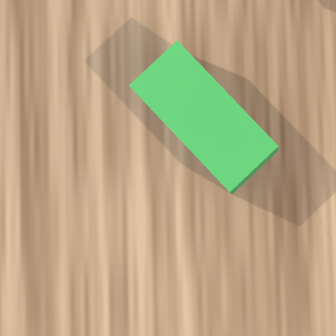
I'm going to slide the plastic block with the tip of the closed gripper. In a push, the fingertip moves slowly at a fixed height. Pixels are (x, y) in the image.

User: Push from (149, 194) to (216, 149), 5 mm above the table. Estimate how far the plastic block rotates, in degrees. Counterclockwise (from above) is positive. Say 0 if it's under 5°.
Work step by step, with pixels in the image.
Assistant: In the image, it goes mostly right.
The center of mass is at (205, 119).
The push's line passes below the center of mass.
Pushing right, below the center of mass, turns it counterclockwise.
Answer: 24
